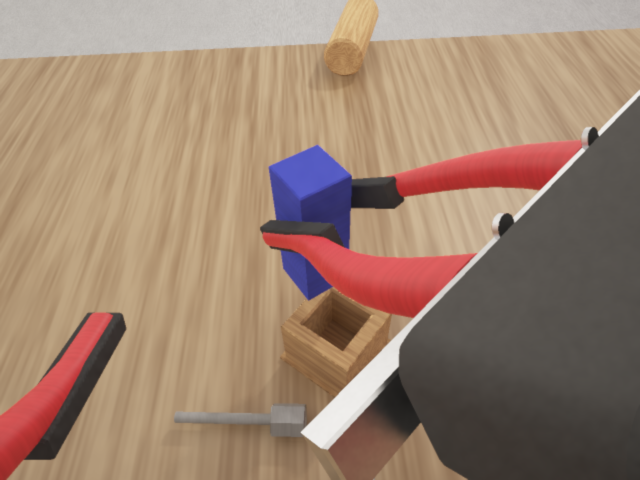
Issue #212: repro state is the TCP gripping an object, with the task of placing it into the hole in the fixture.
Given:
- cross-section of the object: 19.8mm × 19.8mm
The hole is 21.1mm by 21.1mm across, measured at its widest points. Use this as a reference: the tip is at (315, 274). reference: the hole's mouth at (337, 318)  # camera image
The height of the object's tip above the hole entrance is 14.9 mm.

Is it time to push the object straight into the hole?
No. Turn the object 18.8° counterclockwise, as seen from its back end. Shift the object 9 mm right and 13 mm towards the camera. Then push it straight in.
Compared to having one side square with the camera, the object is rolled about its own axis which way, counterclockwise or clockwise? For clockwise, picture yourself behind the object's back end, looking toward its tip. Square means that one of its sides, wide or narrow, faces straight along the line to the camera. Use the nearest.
Counterclockwise
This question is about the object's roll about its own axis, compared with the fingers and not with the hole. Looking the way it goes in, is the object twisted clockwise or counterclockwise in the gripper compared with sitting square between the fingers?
It's twisted clockwise in the gripper.
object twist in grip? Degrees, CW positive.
+10.9°
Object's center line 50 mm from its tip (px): (310, 186)
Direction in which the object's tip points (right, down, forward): [0.03, 0.65, 0.76]
